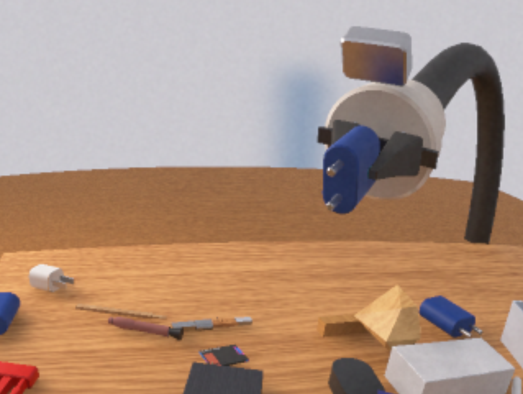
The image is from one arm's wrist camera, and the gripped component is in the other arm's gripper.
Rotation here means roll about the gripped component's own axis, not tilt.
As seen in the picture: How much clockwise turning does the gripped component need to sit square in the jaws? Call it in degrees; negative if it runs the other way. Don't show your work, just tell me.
2
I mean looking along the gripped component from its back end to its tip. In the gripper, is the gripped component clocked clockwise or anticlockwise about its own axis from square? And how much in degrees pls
Clockwise, 2°
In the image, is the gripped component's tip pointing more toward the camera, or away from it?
Toward
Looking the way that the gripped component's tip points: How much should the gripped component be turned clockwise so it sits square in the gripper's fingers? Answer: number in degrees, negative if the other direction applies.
-2
